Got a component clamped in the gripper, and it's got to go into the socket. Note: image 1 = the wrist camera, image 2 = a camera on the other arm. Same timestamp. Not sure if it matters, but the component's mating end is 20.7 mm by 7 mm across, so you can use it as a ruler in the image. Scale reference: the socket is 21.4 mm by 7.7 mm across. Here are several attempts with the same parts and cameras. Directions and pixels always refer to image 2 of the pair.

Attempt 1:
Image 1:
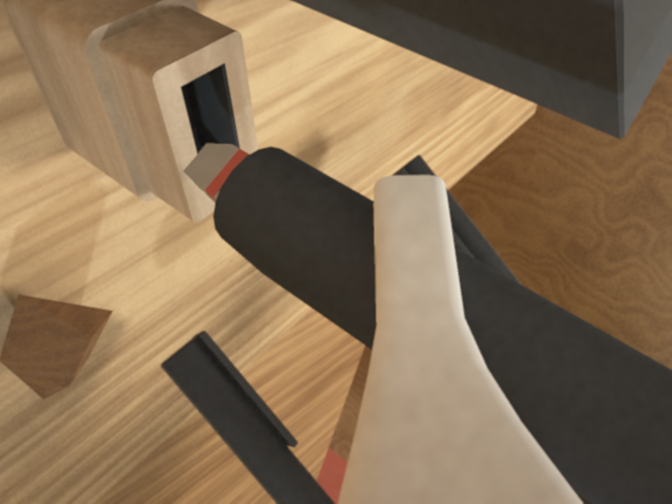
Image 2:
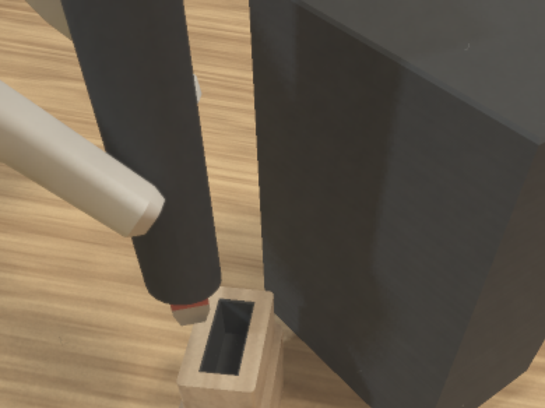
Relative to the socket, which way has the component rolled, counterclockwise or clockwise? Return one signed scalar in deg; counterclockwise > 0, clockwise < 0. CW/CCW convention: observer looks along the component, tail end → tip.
23

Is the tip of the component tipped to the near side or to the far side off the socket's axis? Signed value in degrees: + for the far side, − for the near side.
0

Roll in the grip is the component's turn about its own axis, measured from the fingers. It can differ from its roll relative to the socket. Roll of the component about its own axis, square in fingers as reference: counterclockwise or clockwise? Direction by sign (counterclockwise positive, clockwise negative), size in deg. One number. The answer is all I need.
21

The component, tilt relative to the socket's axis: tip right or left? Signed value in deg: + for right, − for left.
0

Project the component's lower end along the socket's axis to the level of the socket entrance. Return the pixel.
[193, 330]

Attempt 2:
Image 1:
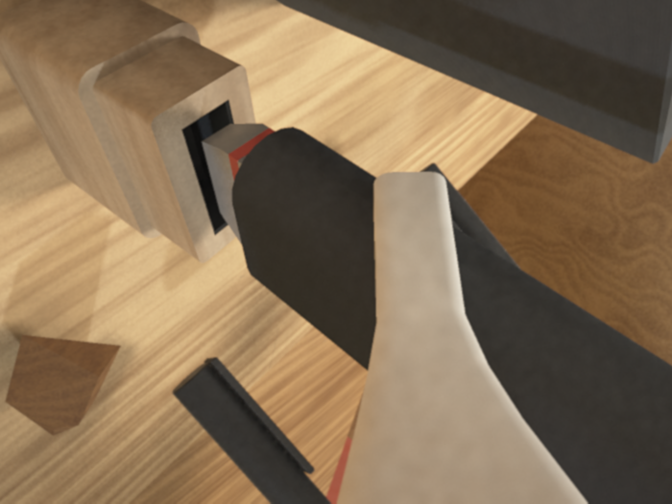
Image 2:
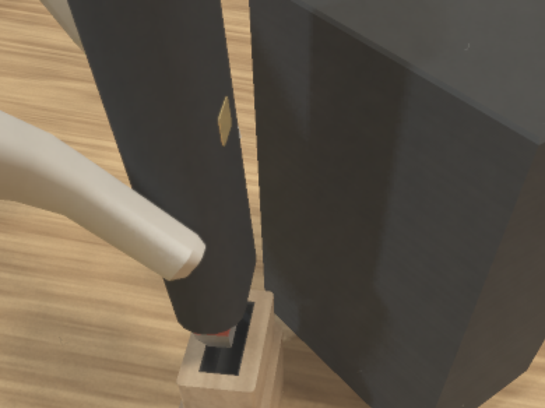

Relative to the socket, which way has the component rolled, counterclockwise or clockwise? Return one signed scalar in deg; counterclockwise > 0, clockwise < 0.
0

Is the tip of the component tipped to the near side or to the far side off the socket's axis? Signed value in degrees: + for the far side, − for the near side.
1

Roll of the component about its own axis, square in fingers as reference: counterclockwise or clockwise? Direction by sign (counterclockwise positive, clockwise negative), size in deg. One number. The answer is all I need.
0

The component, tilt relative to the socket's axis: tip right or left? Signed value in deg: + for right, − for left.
3

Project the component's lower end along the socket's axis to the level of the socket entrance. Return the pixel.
[227, 327]

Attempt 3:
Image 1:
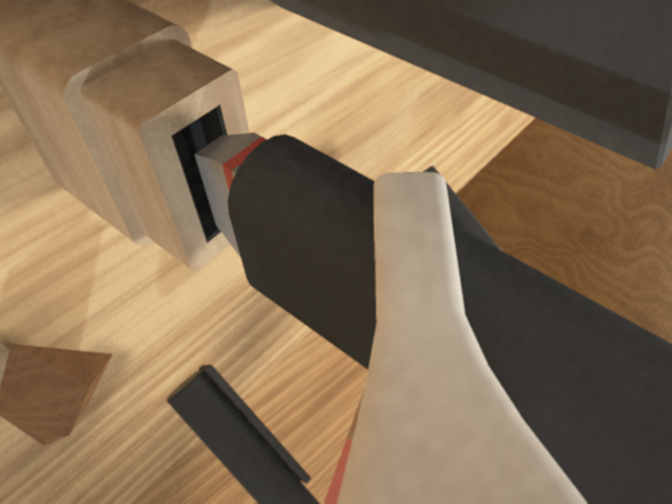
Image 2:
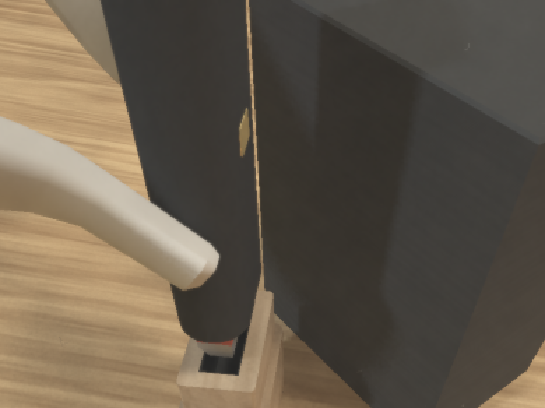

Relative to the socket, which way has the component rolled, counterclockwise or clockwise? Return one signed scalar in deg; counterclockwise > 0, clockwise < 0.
0

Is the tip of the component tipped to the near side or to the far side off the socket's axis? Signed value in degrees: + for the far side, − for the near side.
0

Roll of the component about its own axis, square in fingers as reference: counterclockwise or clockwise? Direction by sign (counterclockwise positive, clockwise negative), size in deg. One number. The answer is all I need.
0

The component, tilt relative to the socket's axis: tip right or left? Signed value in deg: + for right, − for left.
0

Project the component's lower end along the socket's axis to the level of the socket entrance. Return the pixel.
[228, 335]

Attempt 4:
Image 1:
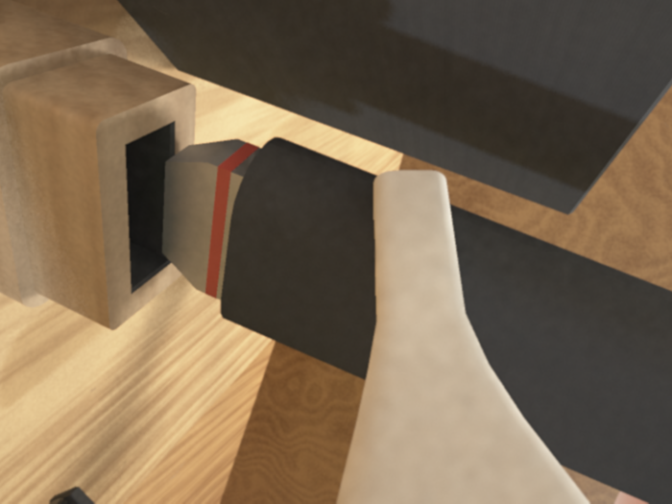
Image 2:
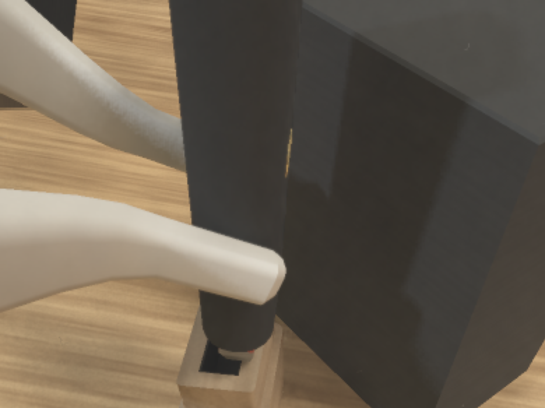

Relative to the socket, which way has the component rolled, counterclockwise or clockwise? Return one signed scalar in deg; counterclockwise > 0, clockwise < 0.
2

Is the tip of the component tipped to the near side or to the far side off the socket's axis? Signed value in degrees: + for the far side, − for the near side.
4

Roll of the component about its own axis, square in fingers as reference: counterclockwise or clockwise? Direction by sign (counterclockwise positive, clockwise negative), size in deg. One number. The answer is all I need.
-15

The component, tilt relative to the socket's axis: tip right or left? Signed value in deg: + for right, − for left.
-4

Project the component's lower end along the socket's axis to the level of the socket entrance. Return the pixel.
[243, 336]

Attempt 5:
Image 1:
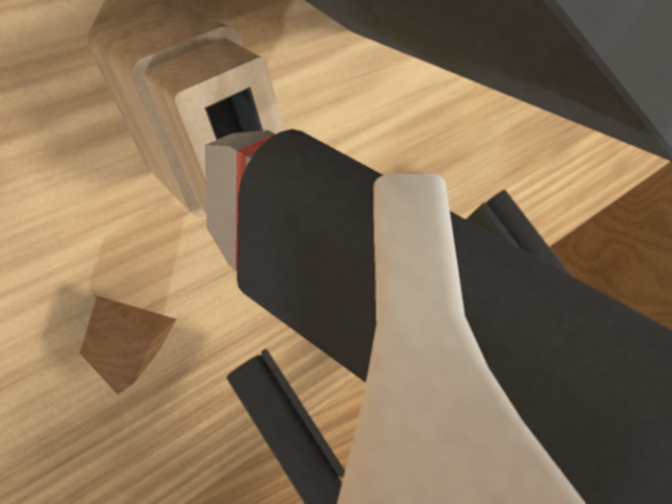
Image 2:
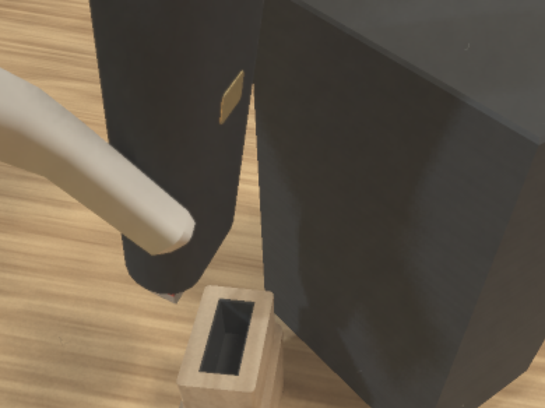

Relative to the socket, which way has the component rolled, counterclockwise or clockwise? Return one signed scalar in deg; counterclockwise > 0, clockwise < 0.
-14

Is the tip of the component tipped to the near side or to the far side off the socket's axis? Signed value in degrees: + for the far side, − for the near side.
14

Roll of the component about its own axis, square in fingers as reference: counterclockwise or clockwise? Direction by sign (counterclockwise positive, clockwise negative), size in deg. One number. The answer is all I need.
-14

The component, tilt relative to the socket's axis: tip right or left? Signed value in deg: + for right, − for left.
-8

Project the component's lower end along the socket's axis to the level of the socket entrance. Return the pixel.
[190, 313]

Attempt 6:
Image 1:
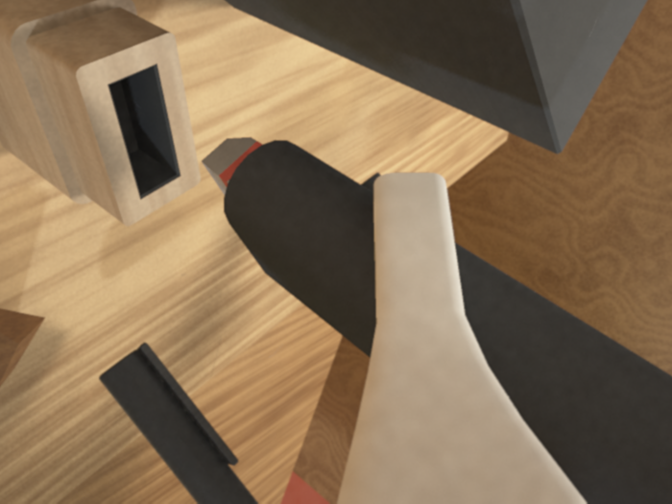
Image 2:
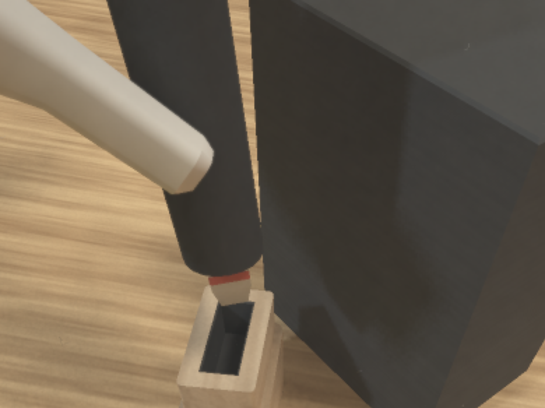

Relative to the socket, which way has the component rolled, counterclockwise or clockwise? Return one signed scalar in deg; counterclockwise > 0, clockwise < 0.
19

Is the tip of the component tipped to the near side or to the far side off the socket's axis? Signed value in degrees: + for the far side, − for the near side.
-4

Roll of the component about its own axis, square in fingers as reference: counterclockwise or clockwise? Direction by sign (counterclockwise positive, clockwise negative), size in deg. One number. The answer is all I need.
13

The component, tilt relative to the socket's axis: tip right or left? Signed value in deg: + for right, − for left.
4

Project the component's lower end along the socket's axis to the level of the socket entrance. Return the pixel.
[237, 339]
